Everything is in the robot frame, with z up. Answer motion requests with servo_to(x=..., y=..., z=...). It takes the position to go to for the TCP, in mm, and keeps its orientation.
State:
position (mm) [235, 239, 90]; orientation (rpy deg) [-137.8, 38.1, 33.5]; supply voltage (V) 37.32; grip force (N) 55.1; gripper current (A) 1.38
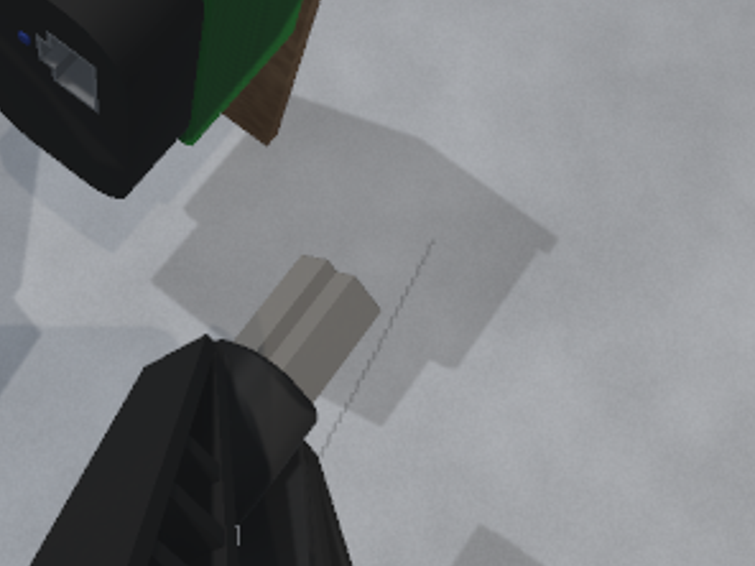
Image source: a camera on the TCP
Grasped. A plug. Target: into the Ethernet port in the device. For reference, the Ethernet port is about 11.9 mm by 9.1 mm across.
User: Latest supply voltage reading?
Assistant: 37.32 V
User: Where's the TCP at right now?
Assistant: [235, 239, 90]
